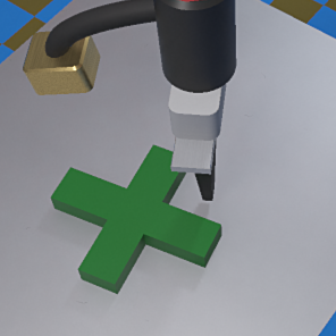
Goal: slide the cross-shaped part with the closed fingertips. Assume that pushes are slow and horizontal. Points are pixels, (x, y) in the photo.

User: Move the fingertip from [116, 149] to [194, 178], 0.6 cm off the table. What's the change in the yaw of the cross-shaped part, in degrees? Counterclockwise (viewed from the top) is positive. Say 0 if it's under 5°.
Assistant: -34
